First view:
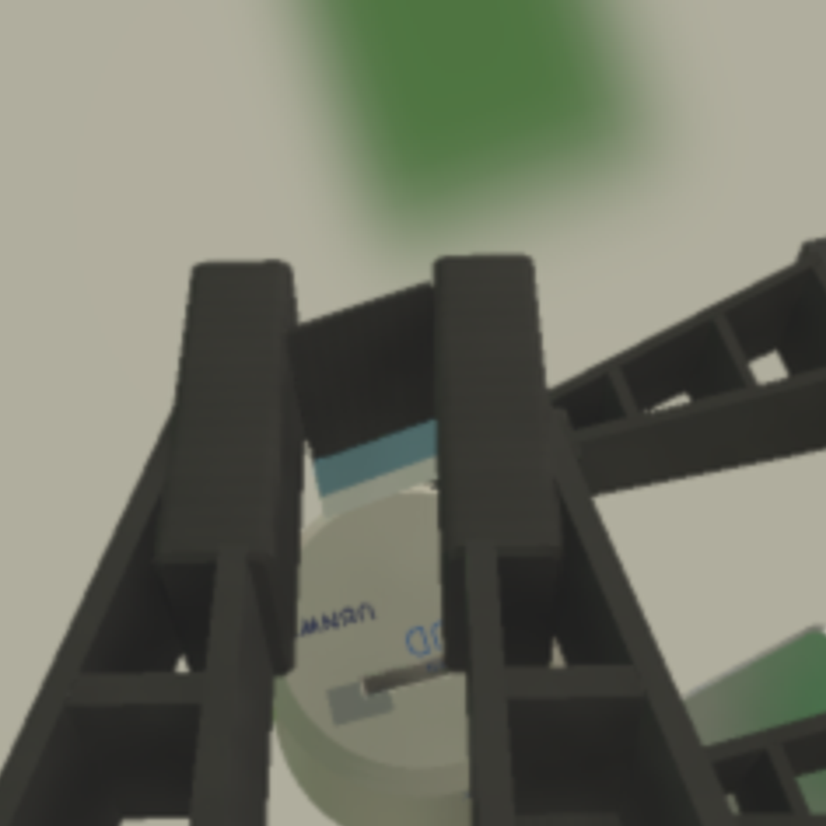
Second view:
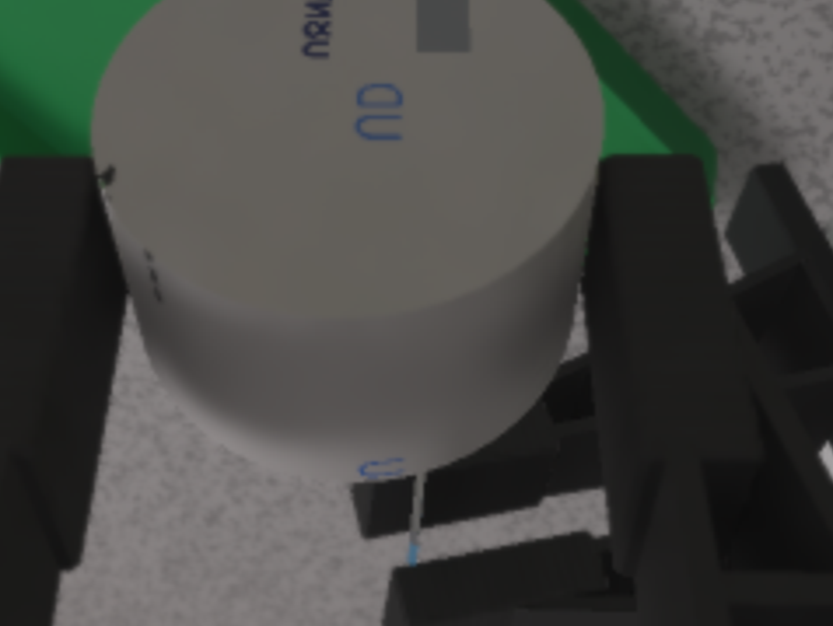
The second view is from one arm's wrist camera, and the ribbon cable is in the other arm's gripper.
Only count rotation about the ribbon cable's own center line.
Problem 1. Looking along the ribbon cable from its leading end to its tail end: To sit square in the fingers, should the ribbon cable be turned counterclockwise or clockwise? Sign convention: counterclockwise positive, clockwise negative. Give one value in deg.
20
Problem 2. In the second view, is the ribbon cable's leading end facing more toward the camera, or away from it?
toward
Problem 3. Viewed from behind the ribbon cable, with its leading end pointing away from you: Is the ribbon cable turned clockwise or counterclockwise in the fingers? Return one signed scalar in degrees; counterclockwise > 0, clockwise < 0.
20
